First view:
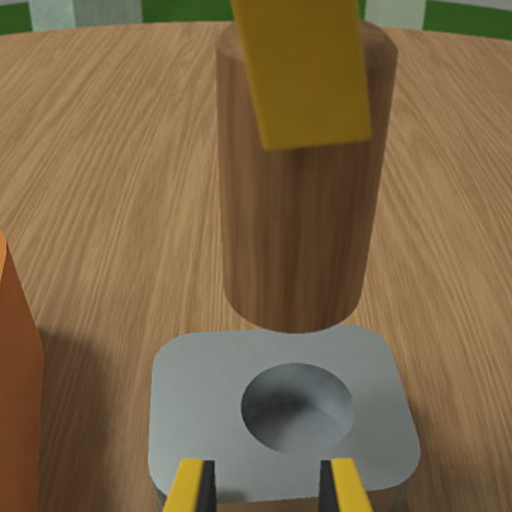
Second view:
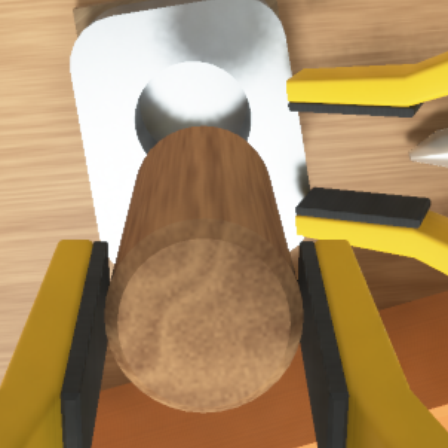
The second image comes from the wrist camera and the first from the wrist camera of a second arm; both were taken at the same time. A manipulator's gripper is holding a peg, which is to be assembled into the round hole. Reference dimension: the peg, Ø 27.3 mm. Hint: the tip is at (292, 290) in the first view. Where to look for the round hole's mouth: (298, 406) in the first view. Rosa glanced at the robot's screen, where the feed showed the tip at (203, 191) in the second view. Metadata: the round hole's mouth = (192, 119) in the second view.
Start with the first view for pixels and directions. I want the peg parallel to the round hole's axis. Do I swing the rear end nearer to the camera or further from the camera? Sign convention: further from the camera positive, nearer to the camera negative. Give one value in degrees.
0
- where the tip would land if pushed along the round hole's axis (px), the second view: (202, 134)
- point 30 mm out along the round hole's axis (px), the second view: (191, 155)
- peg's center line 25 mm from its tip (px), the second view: (203, 241)
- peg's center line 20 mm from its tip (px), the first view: (297, 207)
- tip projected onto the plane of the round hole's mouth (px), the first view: (283, 413)
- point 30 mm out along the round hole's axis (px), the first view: (306, 325)
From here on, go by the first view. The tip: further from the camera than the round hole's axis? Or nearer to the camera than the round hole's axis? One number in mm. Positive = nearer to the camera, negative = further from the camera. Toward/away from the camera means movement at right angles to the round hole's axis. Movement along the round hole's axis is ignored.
2.5
